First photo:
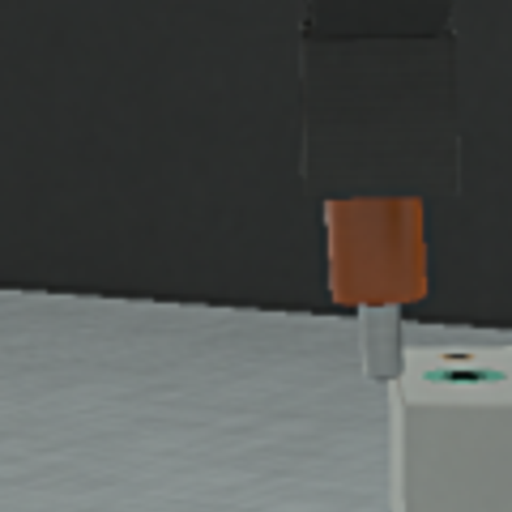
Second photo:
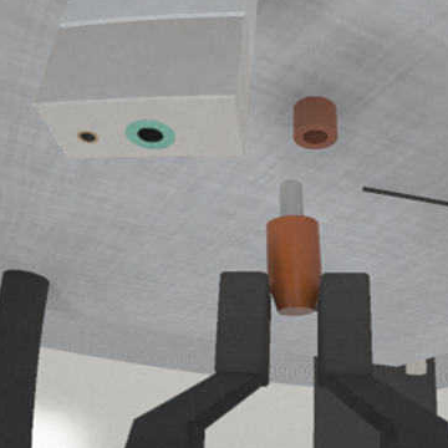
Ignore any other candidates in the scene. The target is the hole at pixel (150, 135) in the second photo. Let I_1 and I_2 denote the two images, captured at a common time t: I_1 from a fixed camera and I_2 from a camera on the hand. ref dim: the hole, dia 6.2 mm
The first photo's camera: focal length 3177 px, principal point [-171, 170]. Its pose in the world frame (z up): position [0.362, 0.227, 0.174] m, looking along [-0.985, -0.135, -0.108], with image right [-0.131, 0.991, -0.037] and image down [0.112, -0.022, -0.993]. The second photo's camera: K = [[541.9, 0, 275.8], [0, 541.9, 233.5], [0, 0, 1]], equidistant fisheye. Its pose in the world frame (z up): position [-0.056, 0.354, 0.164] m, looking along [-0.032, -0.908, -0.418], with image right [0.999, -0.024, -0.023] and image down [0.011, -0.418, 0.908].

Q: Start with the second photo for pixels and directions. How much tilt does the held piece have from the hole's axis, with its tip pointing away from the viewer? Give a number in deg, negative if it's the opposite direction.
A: -2
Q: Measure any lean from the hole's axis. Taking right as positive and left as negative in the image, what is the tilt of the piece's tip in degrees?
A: -3°
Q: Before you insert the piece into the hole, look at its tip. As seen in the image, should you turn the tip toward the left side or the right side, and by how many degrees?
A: The right side, 3 degrees
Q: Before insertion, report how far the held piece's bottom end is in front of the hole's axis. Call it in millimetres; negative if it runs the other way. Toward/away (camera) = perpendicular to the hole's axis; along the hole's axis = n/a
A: -7.1
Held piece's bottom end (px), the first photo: [384, 377]
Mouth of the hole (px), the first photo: [463, 375]
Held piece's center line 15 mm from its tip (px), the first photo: [377, 266]
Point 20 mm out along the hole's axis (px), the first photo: [461, 235]
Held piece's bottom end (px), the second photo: [290, 183]
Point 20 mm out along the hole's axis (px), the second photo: [137, 212]
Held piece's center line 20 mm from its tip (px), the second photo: [294, 263]
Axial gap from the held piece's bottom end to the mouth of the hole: 5.6 mm
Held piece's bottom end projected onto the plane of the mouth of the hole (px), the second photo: [290, 163]
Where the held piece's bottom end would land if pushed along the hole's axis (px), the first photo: [385, 419]
